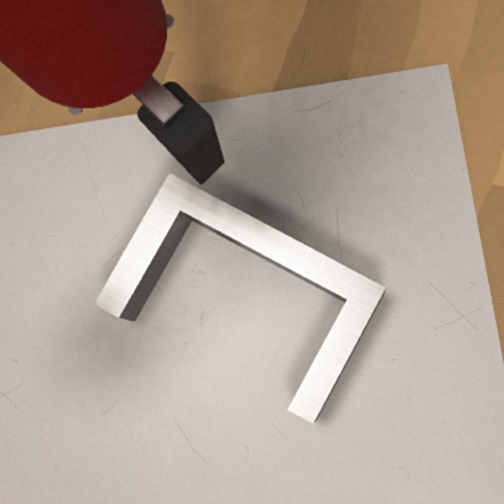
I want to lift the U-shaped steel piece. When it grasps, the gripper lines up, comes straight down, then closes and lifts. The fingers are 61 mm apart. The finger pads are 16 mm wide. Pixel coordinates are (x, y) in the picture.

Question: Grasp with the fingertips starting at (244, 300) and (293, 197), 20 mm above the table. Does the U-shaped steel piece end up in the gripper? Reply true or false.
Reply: true
